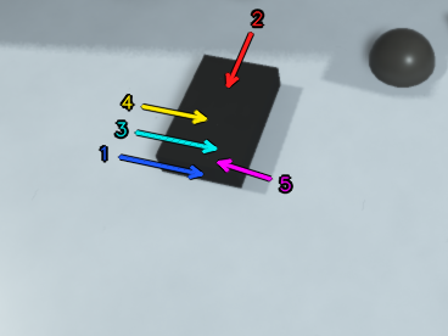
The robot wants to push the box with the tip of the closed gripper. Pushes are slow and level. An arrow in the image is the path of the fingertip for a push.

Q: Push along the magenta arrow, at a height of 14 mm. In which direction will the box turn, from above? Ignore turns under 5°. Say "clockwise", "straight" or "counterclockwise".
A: clockwise
